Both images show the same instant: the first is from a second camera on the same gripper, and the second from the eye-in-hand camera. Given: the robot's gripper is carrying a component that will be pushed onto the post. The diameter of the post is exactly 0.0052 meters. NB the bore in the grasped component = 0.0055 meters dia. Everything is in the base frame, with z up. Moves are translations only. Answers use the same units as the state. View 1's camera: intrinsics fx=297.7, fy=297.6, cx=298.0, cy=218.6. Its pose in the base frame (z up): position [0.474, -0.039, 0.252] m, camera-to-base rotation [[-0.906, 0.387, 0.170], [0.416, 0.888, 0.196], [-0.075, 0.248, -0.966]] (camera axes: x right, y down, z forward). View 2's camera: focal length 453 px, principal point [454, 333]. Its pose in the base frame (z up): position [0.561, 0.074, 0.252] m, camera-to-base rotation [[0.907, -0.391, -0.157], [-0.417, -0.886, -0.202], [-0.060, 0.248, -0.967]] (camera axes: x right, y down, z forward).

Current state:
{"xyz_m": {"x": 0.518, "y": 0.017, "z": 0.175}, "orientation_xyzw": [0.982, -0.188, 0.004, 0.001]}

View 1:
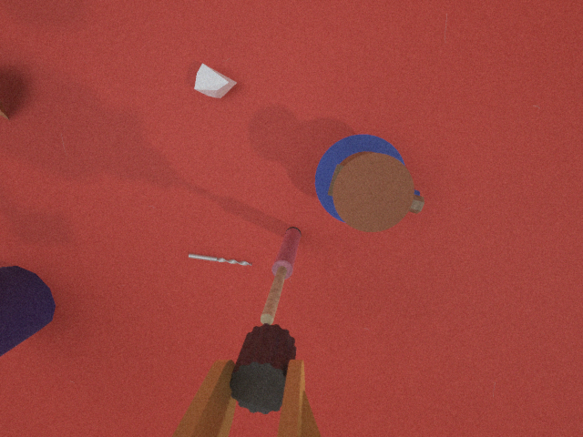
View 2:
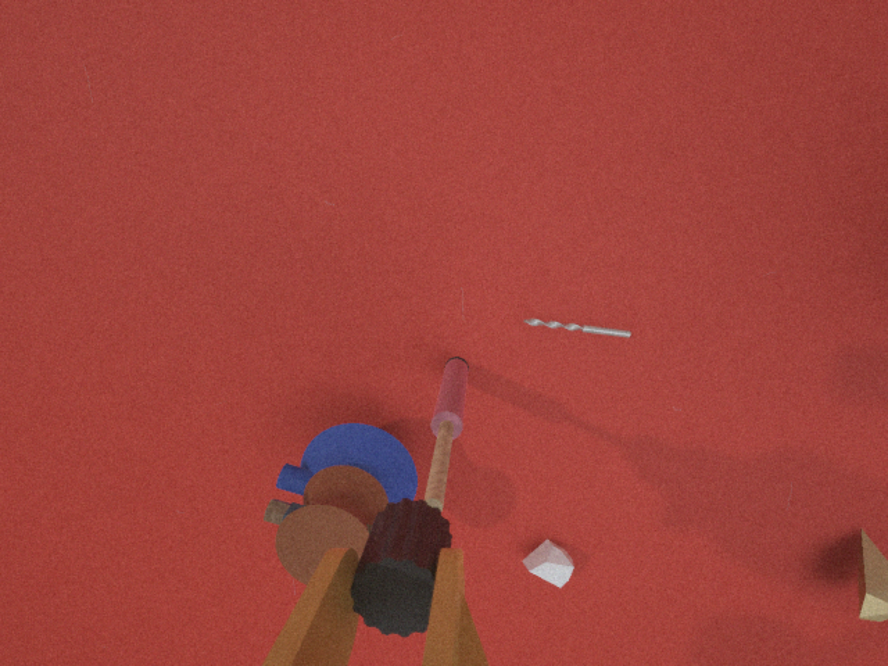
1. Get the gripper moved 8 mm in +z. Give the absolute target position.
{"x": 0.518, "y": 0.017, "z": 0.183}

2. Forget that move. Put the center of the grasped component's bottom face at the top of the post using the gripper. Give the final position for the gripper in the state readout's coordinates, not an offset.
{"x": 0.520, "y": 0.014, "z": 0.162}
